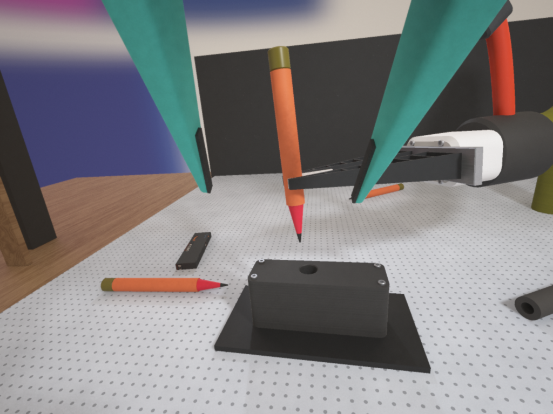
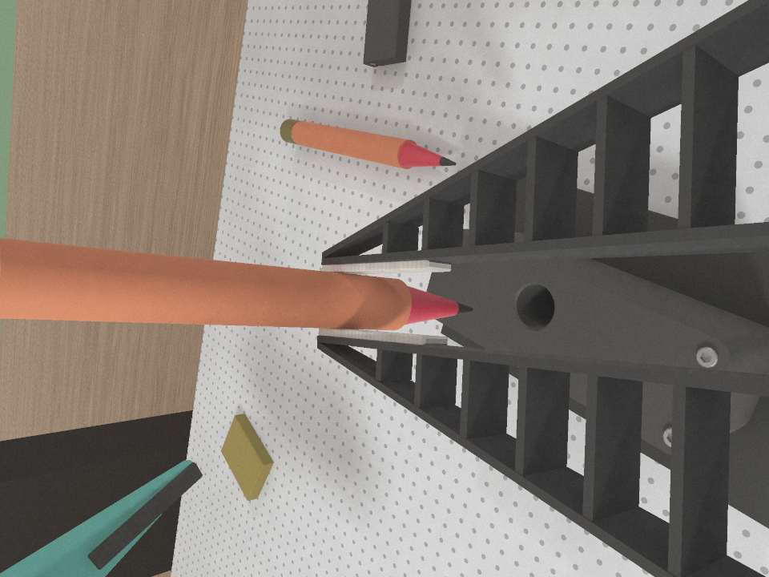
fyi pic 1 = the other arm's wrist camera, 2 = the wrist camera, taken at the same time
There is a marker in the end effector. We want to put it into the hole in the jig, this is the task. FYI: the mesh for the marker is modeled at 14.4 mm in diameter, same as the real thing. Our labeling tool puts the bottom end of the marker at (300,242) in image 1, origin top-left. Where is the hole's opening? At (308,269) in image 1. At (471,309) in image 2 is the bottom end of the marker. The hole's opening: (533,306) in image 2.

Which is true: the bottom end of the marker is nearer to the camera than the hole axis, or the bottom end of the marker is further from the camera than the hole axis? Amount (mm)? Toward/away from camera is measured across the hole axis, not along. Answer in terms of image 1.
Nearer, 2 mm
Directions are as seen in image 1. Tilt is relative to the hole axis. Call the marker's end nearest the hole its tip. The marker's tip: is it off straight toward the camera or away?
Toward, by 4°.
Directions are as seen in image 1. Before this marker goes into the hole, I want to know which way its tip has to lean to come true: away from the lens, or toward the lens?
Away from the lens
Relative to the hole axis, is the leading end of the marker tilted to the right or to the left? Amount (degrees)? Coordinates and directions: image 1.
Right, 4°
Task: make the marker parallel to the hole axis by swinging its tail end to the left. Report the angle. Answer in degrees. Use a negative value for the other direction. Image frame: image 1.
-4
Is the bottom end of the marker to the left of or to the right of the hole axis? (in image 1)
Left
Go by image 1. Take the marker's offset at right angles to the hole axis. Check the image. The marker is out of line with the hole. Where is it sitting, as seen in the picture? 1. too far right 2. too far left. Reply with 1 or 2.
2
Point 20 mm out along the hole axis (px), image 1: (307,247)
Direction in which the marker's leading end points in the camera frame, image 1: [0.13, 0.96, 0.23]
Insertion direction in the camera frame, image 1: [0.07, 0.95, 0.31]
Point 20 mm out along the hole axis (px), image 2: (496,309)
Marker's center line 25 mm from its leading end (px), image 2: (411,305)
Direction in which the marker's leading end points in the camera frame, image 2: [0.76, 0.07, 0.65]
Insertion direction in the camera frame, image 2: [0.73, -0.02, 0.68]
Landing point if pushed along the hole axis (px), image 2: (519,306)
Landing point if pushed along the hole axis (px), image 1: (301,270)
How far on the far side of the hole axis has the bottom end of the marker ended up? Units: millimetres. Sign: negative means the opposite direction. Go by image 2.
6
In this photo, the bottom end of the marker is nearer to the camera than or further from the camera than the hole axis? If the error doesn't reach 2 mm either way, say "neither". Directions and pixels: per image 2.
Further
